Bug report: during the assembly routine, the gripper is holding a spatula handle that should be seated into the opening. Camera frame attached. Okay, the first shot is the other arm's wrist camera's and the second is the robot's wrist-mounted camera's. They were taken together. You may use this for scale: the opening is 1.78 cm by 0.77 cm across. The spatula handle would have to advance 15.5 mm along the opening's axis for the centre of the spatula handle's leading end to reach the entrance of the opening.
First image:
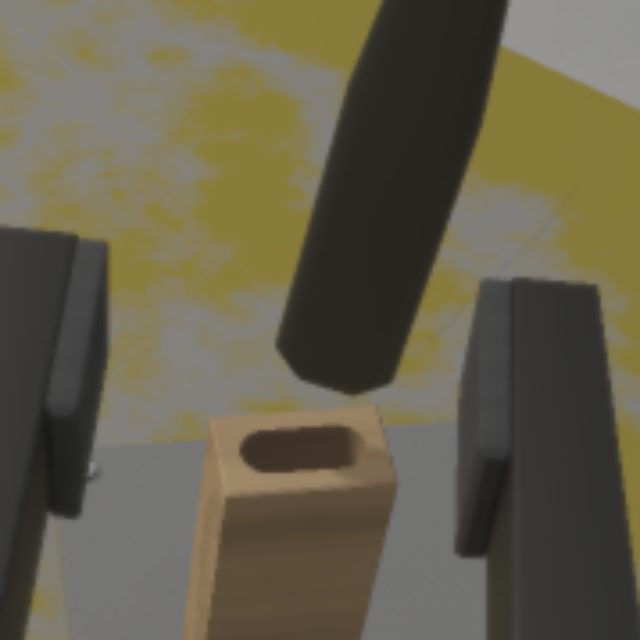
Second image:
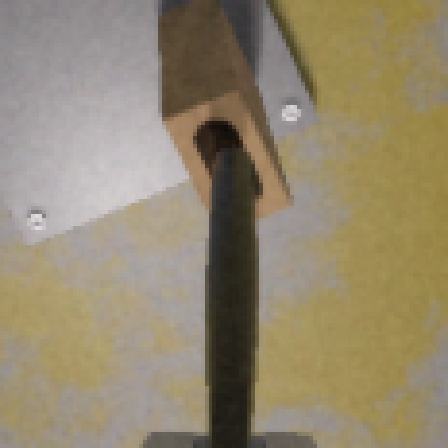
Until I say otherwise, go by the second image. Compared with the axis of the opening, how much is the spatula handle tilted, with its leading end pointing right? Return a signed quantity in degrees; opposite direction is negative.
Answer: 3
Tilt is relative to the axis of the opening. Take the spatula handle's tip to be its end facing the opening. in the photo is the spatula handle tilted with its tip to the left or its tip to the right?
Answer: right
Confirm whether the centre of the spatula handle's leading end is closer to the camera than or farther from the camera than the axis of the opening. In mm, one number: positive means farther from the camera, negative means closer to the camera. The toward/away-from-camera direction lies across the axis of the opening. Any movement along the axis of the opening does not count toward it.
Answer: -1.7
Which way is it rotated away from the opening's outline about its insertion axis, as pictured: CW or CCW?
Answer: CW
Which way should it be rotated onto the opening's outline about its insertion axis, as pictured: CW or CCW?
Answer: CCW
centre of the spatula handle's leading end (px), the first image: (329, 378)
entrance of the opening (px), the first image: (303, 449)
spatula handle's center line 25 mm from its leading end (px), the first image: (371, 243)
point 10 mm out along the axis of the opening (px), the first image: (311, 403)
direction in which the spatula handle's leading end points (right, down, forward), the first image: [-0.20, 0.70, 0.69]
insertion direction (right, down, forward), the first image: [-0.11, 0.67, 0.74]
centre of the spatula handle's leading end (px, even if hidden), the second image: (233, 189)
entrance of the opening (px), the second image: (228, 164)
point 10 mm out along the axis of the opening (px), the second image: (232, 186)
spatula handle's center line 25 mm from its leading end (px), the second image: (232, 245)
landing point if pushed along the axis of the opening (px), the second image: (227, 155)
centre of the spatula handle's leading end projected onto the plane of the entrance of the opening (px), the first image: (315, 450)
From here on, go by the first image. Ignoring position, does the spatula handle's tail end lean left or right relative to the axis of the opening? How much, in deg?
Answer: 5 degrees right
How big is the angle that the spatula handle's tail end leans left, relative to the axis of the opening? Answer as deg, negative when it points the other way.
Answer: -5
